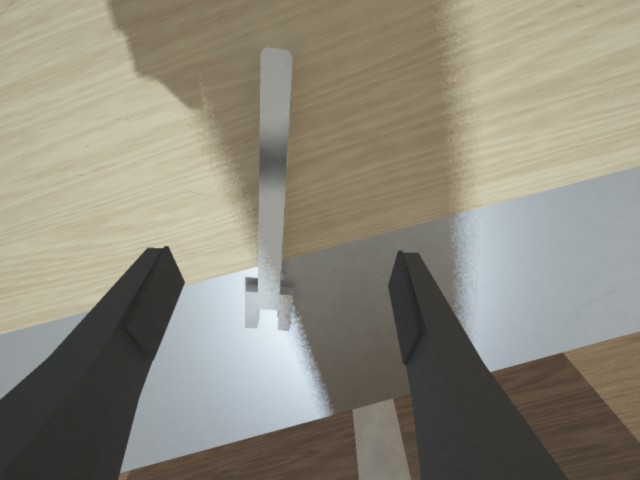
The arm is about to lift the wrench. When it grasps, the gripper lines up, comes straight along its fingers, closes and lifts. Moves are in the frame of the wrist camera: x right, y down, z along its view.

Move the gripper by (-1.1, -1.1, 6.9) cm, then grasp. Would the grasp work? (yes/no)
yes

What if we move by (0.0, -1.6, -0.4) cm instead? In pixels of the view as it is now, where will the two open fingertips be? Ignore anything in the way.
(171, 216) and (395, 220)

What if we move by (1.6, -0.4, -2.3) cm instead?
(199, 255) and (476, 260)

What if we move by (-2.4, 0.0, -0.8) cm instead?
(84, 268) and (319, 272)
